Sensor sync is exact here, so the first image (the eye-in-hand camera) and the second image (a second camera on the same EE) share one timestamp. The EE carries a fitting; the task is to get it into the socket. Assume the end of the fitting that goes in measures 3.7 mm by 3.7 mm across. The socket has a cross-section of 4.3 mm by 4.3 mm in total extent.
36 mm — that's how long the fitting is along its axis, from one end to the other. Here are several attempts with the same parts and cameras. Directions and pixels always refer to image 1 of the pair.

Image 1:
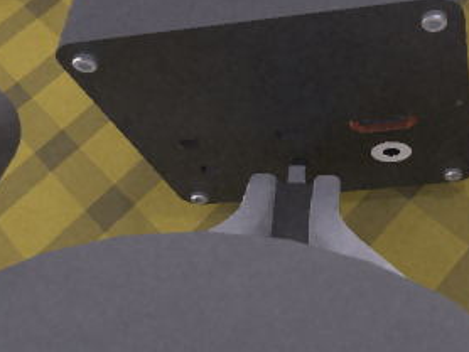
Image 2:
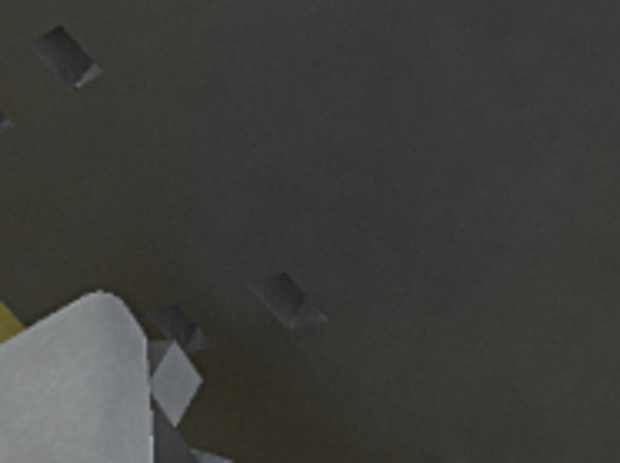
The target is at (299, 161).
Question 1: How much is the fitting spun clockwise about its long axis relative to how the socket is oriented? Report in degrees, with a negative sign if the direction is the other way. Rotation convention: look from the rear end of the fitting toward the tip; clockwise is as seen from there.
11
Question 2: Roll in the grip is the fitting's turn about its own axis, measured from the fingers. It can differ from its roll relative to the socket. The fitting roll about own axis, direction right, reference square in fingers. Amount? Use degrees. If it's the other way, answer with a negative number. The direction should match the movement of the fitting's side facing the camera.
0
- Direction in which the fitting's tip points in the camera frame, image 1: [0.01, -0.76, 0.65]

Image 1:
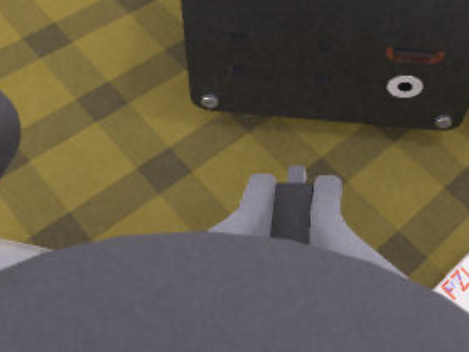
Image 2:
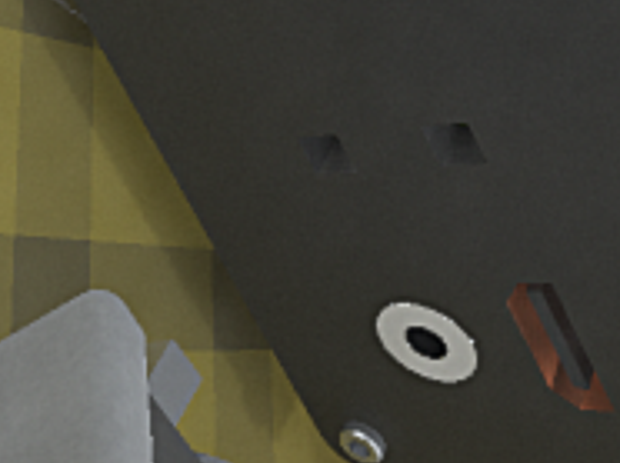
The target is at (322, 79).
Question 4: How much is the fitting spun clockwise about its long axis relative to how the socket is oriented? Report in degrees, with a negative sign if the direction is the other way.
-10
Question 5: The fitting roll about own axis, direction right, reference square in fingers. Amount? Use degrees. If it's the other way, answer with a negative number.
-4
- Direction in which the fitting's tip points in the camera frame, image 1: [0.01, -0.76, 0.65]

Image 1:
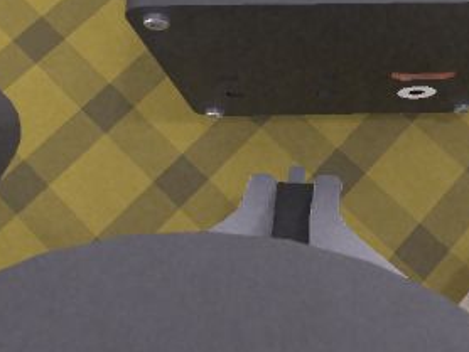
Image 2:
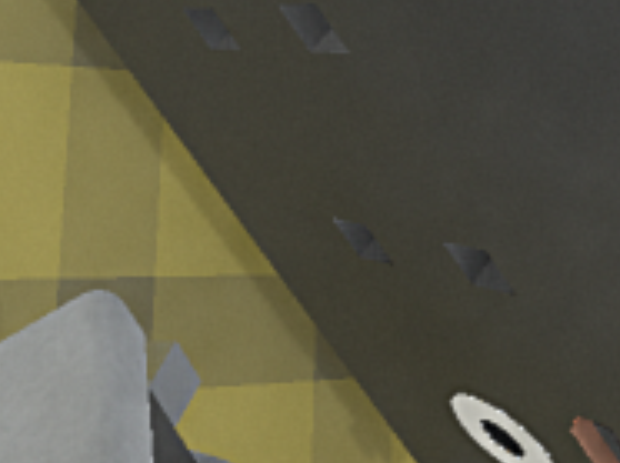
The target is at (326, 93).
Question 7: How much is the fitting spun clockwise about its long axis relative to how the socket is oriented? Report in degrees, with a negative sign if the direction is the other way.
3
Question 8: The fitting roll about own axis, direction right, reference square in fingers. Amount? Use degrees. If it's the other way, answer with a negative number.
3
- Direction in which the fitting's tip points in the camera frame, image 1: [0.01, -0.76, 0.65]

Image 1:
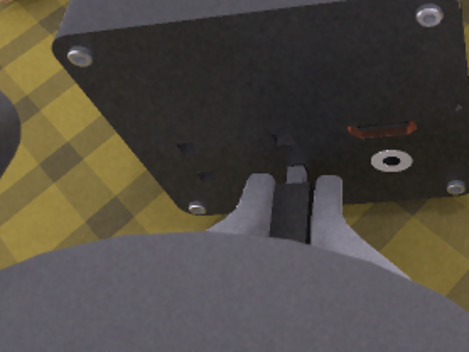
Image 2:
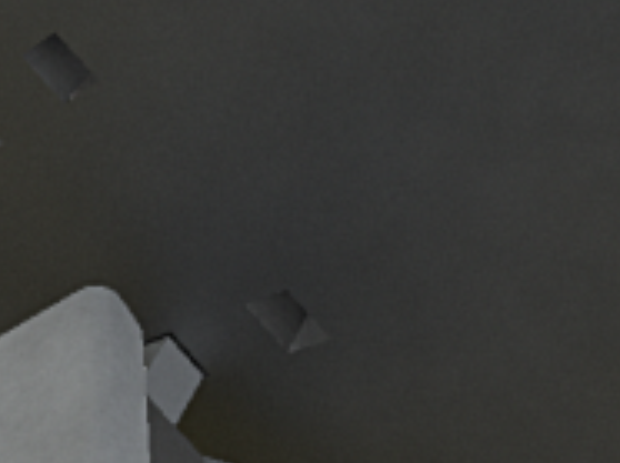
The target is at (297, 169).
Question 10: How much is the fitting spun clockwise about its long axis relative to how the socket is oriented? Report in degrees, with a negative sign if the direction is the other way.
0
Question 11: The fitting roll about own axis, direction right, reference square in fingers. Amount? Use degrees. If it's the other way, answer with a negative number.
-12
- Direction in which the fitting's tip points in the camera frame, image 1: [0.01, -0.77, 0.64]

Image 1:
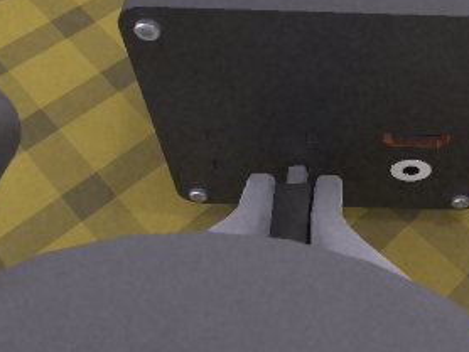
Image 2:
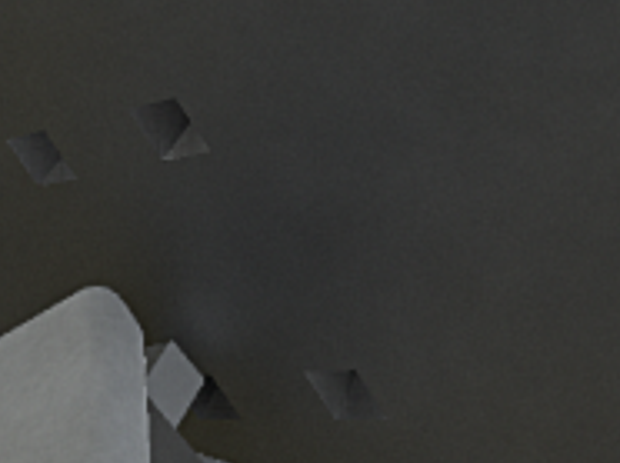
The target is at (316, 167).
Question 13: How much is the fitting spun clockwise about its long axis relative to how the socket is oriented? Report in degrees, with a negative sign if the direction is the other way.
-10
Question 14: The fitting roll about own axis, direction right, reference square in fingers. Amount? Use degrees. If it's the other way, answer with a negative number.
-10
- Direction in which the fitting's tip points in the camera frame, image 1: [0.03, -0.78, 0.63]
